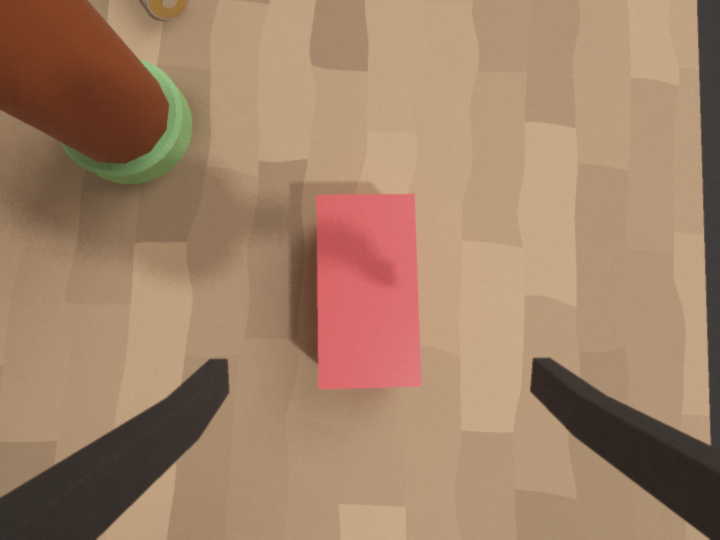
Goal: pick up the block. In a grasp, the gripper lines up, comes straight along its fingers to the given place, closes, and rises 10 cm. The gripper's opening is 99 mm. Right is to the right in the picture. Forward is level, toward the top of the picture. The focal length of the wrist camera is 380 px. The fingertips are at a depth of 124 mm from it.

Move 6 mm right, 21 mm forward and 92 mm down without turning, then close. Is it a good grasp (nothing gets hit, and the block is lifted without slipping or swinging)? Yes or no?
No
